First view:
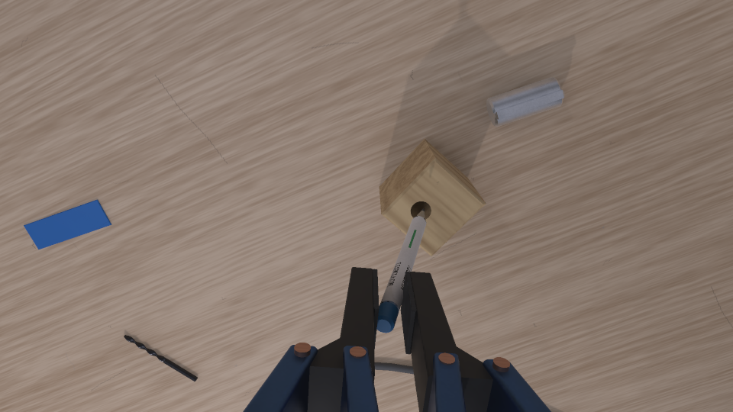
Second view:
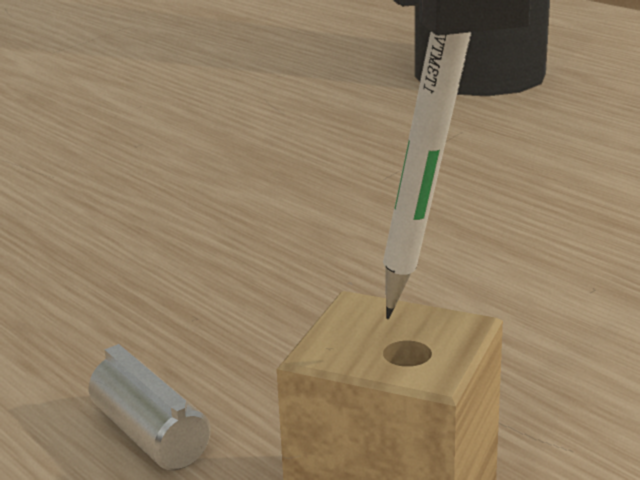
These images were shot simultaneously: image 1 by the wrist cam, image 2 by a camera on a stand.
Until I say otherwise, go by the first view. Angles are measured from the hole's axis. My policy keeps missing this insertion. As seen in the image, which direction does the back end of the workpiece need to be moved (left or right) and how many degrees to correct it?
Right, 15 degrees
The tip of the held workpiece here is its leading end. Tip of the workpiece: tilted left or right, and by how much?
Right by 15°
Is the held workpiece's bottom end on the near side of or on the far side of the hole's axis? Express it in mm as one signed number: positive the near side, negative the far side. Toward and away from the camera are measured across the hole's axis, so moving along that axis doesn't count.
4.6
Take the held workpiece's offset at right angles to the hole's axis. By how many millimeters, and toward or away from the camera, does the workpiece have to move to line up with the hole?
4.6 mm away from the camera.
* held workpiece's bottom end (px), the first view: [423, 209]
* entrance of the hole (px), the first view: [420, 211]
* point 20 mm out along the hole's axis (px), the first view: [424, 224]
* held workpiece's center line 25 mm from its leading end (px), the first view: [416, 230]
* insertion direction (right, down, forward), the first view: [0.01, -0.33, 0.95]
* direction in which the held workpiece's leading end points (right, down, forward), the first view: [0.25, -0.40, 0.88]
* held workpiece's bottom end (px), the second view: [387, 318]
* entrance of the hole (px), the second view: [407, 353]
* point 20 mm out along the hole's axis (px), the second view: [407, 279]
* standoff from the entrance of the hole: 10.7 mm
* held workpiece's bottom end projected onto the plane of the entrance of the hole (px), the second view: [388, 357]
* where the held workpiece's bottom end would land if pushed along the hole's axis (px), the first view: [421, 202]
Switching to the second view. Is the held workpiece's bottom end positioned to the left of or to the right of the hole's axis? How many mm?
4.6 mm left
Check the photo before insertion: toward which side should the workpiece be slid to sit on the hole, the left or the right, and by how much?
The right, 4.6 mm
